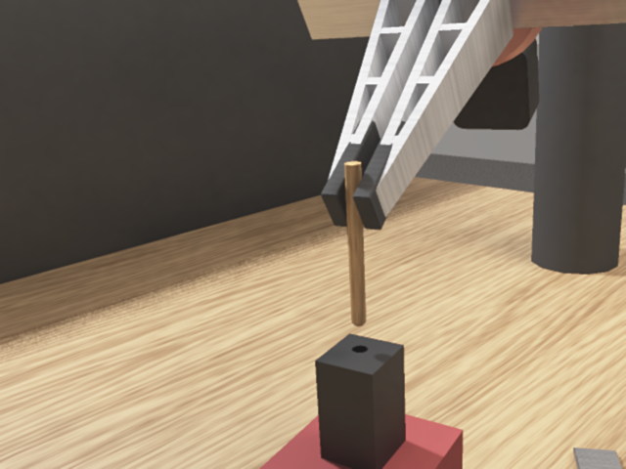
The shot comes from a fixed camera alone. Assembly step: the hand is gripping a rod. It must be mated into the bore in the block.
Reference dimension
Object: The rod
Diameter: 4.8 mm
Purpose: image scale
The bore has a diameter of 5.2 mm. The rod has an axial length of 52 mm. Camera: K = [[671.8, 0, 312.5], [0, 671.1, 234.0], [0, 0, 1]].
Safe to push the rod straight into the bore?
Yes. It's lined up and straight, so push it straight in.
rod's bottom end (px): [359, 325]
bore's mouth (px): [359, 349]
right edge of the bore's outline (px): [368, 348]
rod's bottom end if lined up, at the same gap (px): [359, 325]
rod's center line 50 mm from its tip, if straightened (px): [352, 169]
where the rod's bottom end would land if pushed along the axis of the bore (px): [359, 349]
